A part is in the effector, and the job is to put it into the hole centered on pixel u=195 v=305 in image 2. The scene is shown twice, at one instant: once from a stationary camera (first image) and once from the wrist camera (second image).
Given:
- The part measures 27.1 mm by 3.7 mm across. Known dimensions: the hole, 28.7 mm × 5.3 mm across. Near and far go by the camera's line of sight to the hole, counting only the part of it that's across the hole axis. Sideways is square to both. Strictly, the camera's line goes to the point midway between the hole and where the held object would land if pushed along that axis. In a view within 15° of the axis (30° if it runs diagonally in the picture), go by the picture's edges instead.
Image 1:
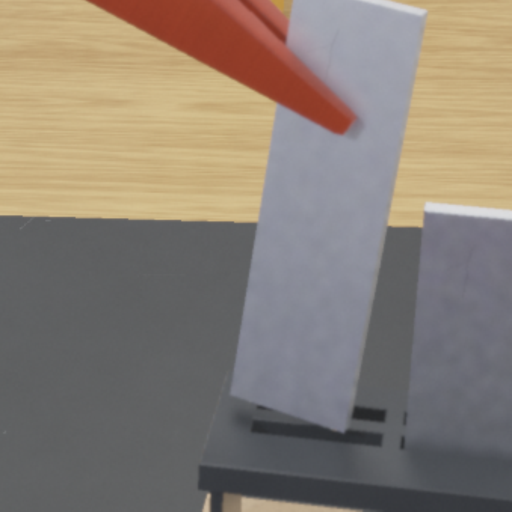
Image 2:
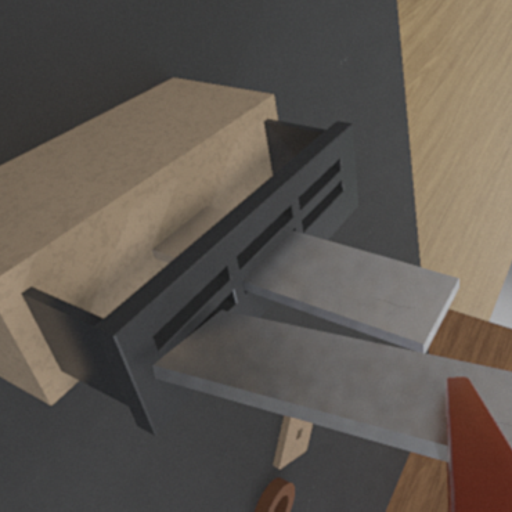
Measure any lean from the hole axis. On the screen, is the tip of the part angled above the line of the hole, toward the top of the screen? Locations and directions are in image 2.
No
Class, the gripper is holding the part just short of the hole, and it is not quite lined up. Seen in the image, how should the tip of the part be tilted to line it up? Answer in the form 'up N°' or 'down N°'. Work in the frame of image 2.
up 7°
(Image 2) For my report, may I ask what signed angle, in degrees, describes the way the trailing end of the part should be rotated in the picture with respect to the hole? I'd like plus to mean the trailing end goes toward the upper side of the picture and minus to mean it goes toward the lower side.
-7°
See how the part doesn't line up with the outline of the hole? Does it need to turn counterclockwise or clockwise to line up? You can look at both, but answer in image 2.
counterclockwise
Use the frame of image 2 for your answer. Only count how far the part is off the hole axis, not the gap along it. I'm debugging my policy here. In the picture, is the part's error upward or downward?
Downward
